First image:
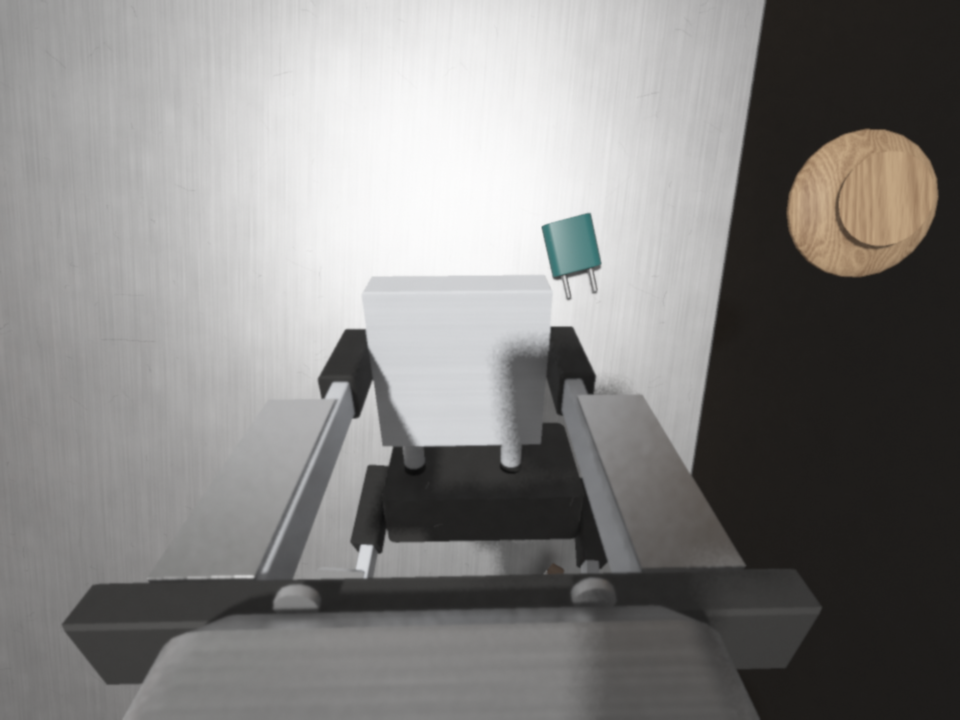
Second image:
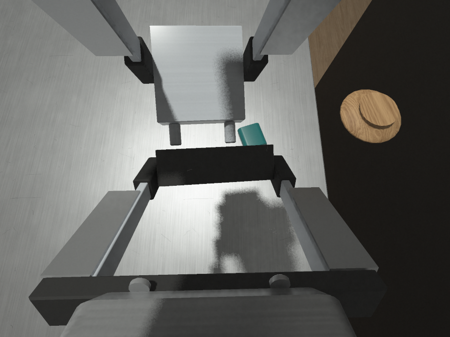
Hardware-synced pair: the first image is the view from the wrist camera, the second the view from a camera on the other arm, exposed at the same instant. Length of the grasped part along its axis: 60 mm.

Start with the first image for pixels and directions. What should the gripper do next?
It's lined up and straight, so push it straight in.
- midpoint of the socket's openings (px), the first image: (462, 467)
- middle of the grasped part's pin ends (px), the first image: (462, 462)
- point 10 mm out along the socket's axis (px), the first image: (462, 443)
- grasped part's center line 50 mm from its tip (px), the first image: (458, 319)
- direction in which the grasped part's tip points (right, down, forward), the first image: [0.00, 0.87, 0.49]
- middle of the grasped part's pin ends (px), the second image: (203, 144)
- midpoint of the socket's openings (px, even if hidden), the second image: (203, 147)
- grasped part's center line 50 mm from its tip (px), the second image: (198, 51)
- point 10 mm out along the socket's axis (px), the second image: (202, 130)
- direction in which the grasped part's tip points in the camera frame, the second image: [0.05, 0.99, 0.09]
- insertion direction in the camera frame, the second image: [0.05, 0.99, 0.09]
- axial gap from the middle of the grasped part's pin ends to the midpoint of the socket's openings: 2.1 mm
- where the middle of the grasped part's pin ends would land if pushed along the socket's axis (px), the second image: (203, 147)
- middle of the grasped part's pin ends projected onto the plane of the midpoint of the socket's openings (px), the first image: (462, 467)
